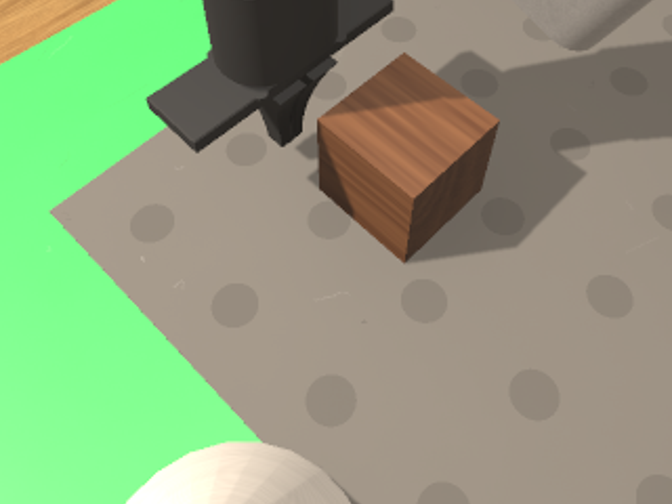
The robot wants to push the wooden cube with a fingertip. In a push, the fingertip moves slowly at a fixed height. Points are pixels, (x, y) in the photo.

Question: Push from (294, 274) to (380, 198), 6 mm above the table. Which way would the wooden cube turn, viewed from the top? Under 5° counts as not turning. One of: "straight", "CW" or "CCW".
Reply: straight
